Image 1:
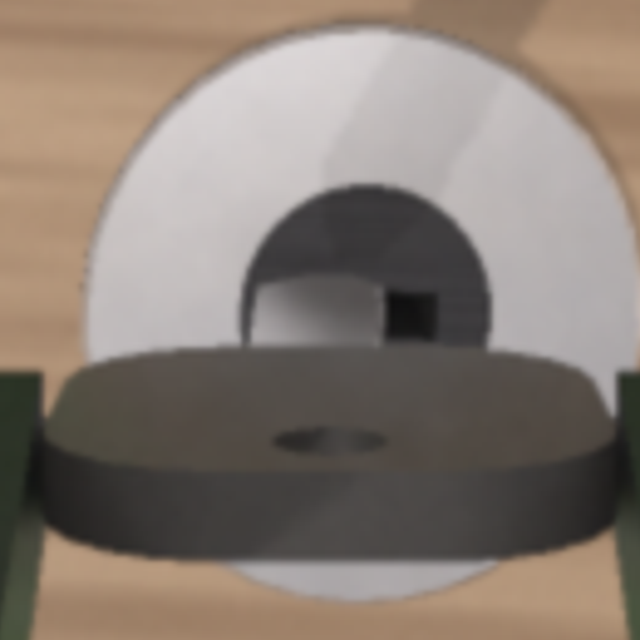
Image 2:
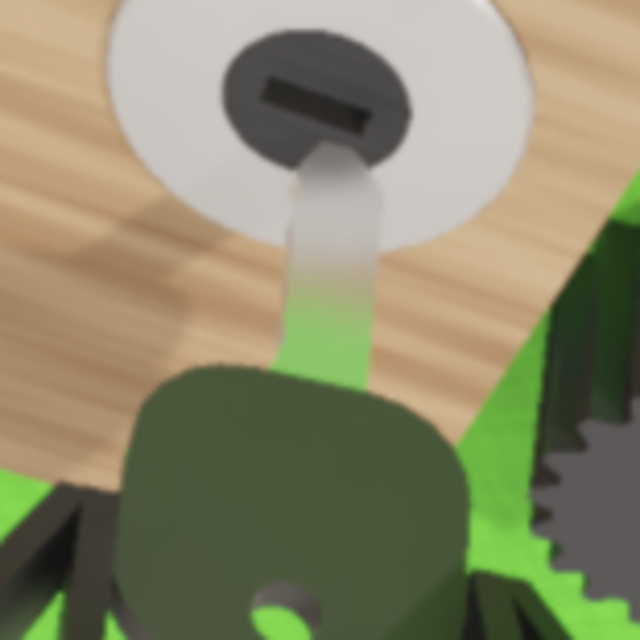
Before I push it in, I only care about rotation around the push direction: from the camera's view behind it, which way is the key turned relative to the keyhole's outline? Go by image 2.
Counterclockwise
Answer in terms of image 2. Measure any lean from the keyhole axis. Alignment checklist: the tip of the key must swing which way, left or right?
right
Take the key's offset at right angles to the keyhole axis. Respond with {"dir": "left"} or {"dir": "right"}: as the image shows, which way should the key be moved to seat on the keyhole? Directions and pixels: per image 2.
{"dir": "left"}
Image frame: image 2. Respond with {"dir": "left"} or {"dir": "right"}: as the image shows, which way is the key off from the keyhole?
{"dir": "right"}
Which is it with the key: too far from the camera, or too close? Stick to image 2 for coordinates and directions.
Too far from the camera, 2 mm.
